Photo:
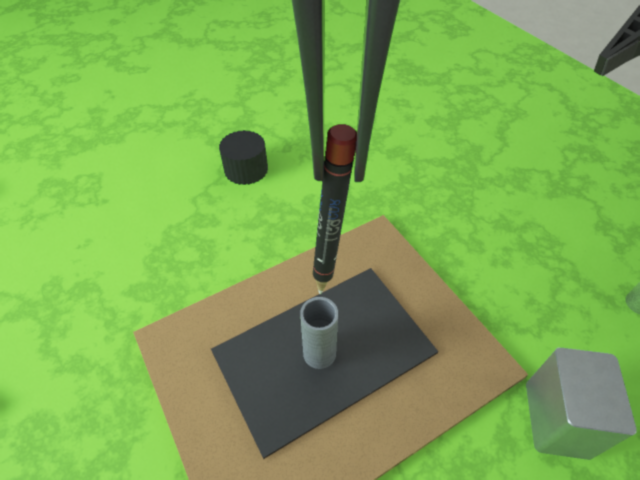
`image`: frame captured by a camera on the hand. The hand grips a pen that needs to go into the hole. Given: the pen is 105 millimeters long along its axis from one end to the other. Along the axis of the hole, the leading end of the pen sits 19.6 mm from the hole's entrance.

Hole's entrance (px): (319,313)
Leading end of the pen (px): (320,293)
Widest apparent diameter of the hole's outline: 32 px
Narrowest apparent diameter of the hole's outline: 28 px
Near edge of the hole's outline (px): (319,327)
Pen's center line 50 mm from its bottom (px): (328,234)
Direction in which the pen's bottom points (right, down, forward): [-0.07, 0.57, 0.82]
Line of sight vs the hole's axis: 30°
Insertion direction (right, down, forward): [0.00, 0.63, 0.78]
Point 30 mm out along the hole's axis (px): (318,281)
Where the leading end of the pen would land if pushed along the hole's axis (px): (320,313)

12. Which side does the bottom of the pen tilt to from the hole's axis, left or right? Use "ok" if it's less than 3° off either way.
Left

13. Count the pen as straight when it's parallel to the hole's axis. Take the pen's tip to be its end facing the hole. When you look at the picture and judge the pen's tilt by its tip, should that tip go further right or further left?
The tip should go further right.

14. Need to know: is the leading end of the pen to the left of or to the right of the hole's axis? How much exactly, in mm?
Right, 1 mm

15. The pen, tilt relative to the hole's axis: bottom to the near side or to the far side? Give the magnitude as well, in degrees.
Far side, 4°

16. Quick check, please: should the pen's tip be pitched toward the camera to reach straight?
Yes
